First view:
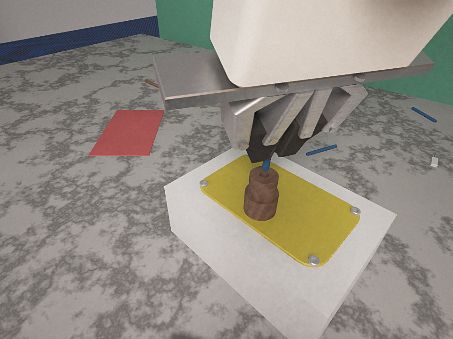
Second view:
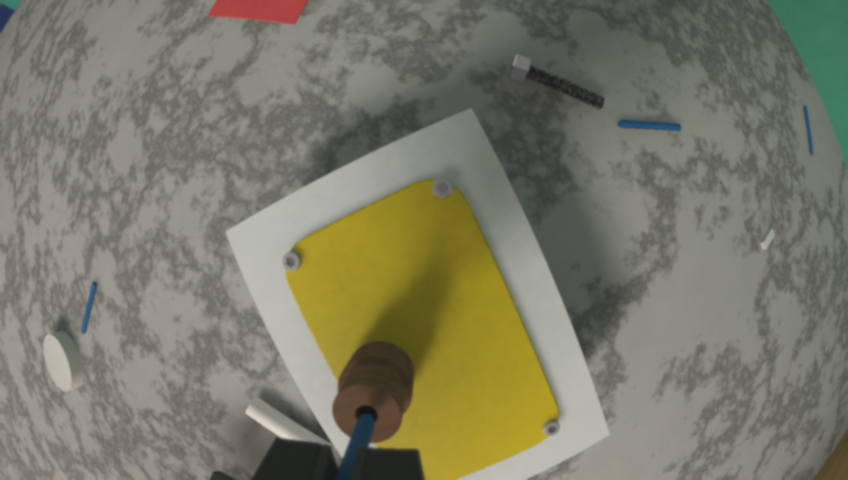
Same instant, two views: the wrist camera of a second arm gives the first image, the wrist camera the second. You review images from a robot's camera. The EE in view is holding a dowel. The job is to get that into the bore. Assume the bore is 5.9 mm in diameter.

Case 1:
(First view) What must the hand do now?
Swing the dowel's rear end 4 degrees farther from the camera, pivoting on its tip. Move the dowel 0.1 cm closer to the camera. Then push it straight in.
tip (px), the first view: [265, 170]
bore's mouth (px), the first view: [264, 174]
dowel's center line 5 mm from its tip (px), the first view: [266, 164]
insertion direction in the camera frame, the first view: [-0.02, 0.79, 0.62]
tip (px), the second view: [367, 418]
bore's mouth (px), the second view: [366, 415]
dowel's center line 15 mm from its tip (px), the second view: [354, 456]
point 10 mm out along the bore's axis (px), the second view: [359, 435]
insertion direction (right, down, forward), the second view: [0.00, 0.00, 1.00]
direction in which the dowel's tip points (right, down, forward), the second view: [0.02, -0.07, 1.00]
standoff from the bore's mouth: 0.3 cm
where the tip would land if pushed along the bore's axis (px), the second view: [369, 413]
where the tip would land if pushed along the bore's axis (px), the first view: [264, 173]
